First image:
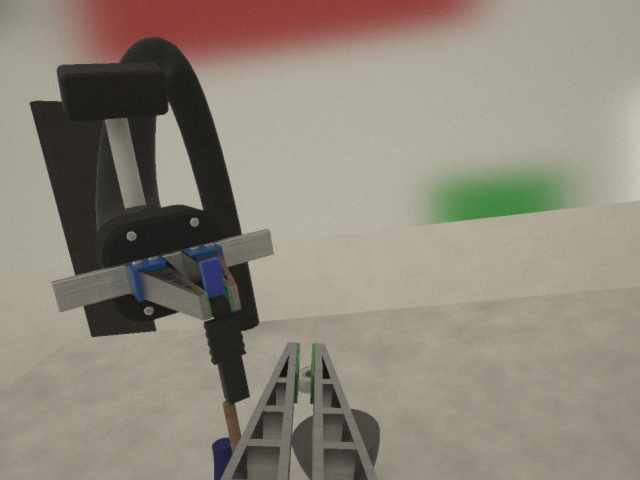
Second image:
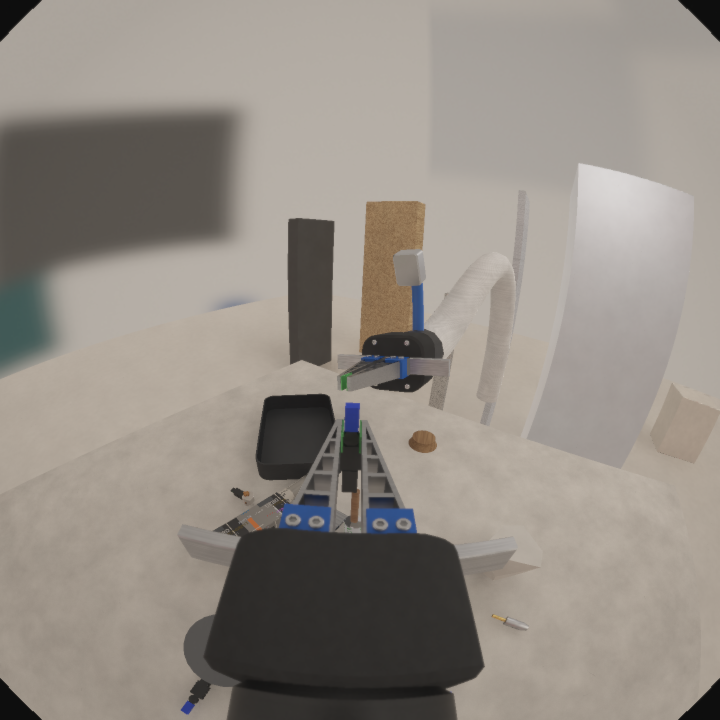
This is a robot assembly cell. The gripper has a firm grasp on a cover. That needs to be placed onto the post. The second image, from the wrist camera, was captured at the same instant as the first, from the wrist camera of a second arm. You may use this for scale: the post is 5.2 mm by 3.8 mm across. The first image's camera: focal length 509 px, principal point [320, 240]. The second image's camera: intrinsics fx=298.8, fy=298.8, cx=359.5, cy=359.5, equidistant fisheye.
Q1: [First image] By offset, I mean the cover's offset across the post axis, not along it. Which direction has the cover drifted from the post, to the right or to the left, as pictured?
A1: It has drifted to the right.

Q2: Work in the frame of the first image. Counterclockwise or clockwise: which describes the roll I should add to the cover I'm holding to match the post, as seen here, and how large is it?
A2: Clockwise, 13.3°.

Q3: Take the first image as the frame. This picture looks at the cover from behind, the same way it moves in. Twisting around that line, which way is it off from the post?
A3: Counterclockwise.
